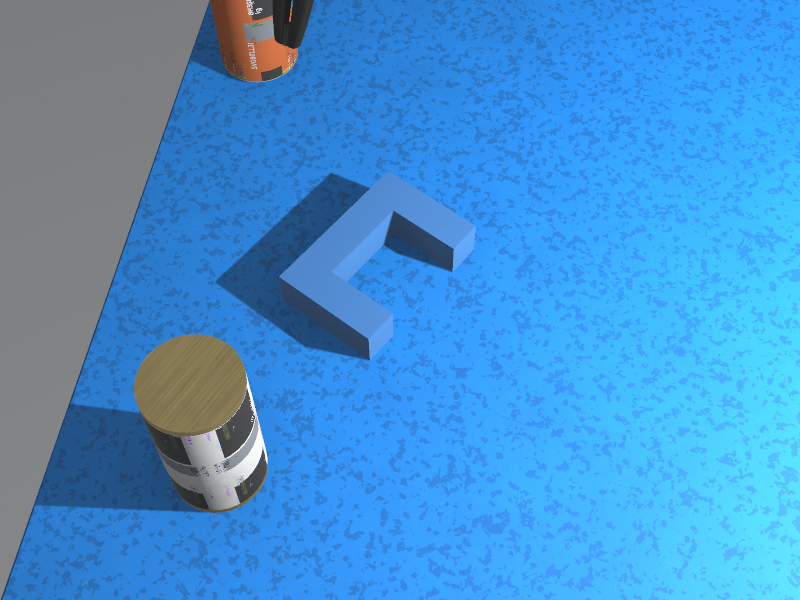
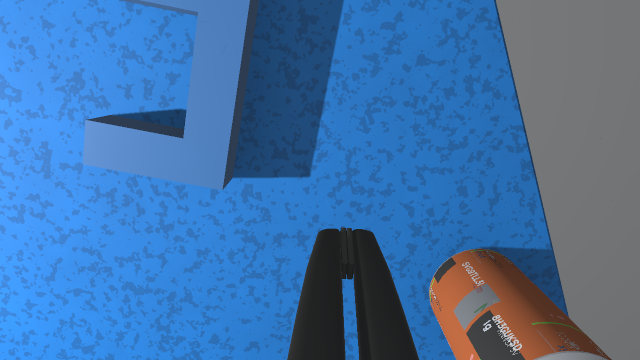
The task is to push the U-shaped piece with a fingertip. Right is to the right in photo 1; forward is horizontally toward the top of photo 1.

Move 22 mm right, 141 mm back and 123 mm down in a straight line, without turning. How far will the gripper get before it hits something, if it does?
About 179 mm
